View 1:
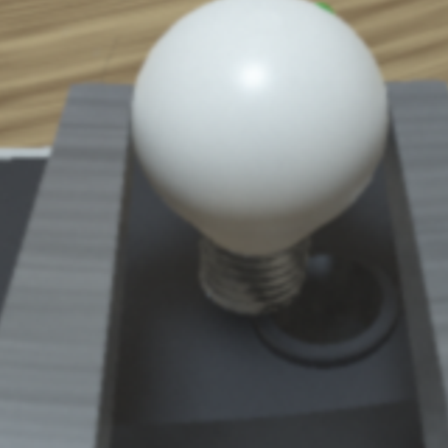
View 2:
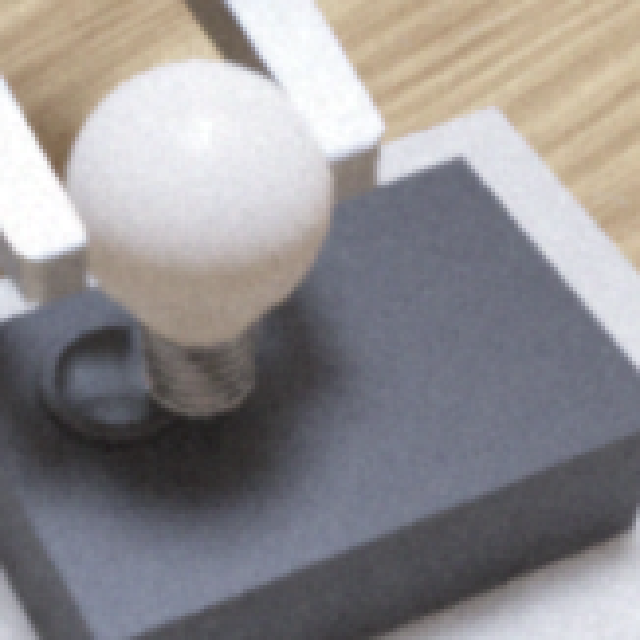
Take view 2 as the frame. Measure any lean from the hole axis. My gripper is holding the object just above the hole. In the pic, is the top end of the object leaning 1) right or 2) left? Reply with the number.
2
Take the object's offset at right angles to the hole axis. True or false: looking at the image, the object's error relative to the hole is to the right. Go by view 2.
True
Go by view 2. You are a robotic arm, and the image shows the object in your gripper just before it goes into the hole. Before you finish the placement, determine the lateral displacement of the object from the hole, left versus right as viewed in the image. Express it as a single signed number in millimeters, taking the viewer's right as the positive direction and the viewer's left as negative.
+10 mm
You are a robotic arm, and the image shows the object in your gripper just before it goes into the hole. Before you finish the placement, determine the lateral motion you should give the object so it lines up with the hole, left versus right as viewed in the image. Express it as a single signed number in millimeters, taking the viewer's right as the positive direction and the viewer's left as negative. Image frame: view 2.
-10 mm
